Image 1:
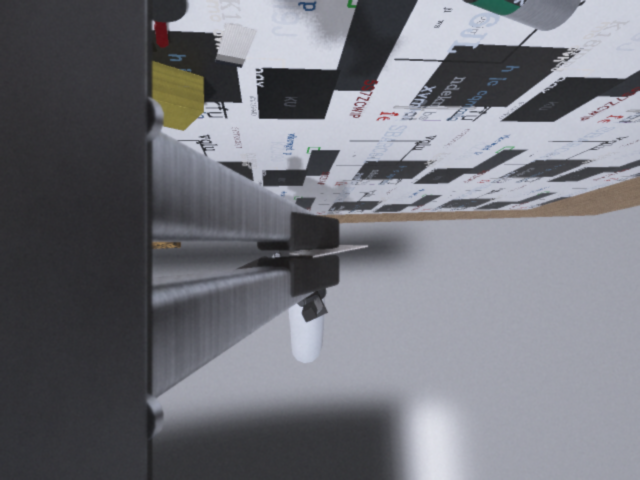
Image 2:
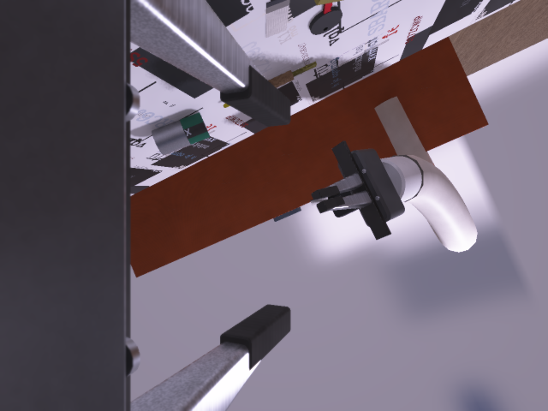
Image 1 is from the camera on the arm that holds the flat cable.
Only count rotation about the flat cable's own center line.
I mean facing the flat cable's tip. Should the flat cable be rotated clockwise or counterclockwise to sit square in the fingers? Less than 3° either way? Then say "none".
counterclockwise
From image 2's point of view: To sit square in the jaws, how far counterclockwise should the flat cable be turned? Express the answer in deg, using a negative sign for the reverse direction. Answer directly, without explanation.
10
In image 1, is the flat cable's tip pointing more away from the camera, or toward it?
away
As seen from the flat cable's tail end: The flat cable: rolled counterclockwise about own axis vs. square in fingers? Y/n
yes
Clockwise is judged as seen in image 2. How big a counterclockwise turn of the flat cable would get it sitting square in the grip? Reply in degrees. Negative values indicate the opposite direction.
10
